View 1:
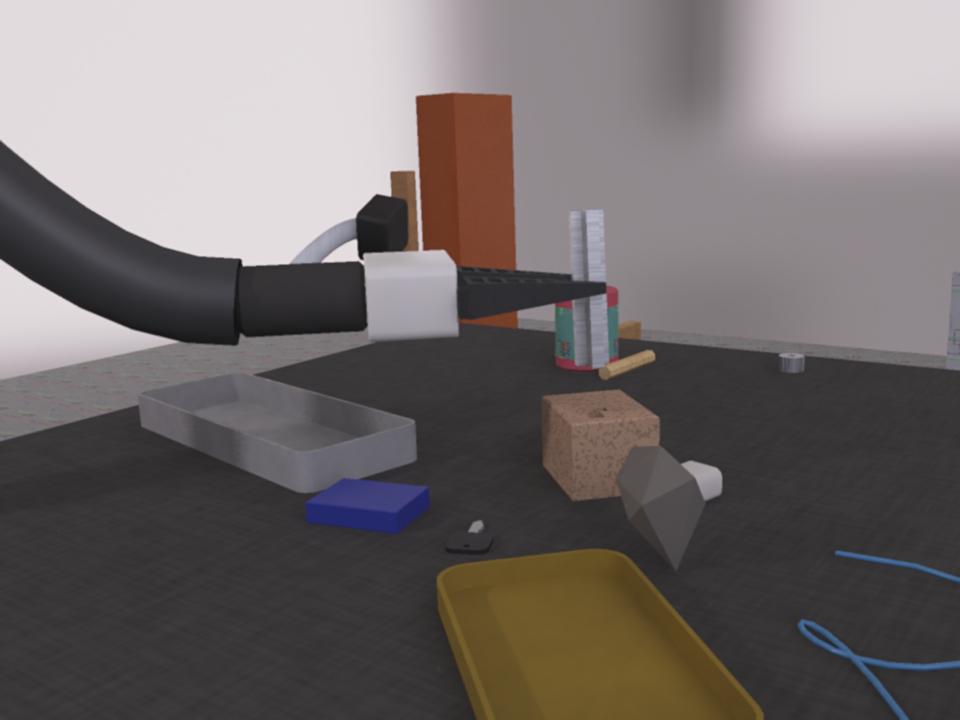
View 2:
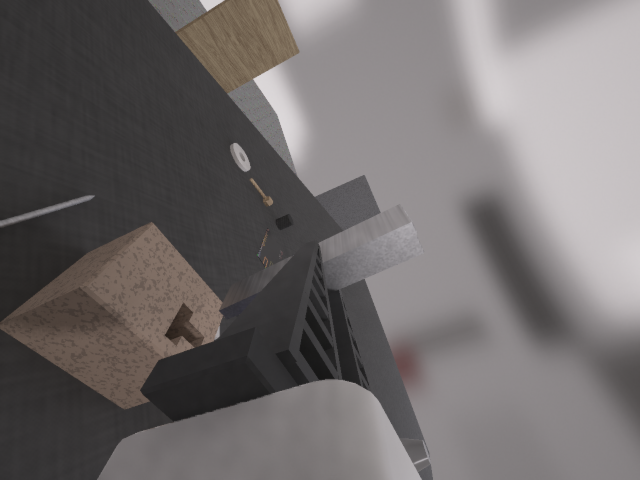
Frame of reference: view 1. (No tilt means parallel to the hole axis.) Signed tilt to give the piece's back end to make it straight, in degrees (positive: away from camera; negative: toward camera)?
-4°
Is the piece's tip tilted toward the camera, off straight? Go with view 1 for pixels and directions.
Yes.
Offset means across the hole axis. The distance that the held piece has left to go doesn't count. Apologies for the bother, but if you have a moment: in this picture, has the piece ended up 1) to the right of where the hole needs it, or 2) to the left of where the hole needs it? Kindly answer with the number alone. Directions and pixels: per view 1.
1
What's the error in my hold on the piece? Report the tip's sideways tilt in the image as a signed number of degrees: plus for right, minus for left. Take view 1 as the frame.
2°
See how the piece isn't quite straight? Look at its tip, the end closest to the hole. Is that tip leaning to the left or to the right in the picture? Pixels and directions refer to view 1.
Right
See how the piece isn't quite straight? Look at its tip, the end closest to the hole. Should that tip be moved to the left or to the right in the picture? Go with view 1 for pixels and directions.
Left
